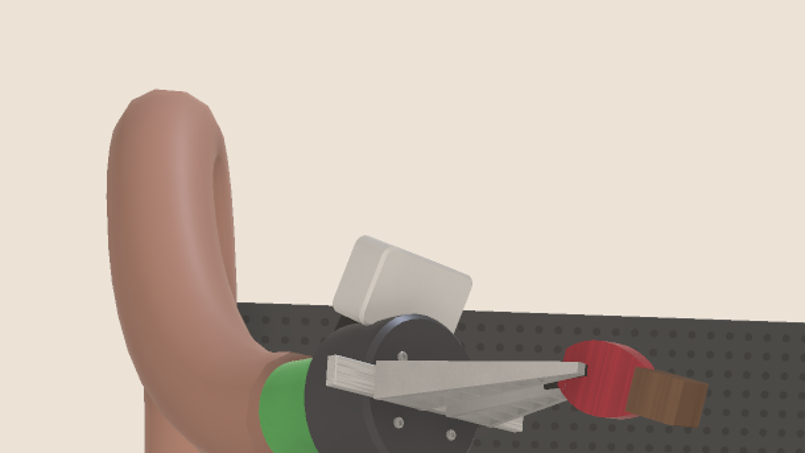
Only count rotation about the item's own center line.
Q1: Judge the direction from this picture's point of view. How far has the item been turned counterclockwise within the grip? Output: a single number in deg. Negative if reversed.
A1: 6
